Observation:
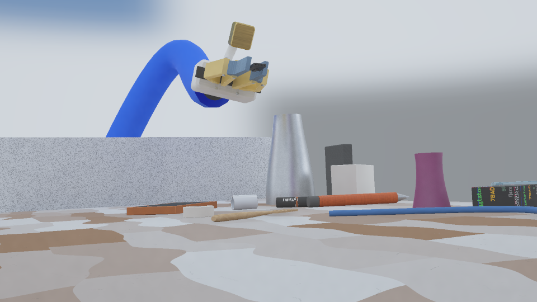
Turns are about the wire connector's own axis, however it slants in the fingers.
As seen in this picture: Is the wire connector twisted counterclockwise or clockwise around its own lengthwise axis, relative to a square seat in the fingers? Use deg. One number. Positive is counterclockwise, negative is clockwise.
11
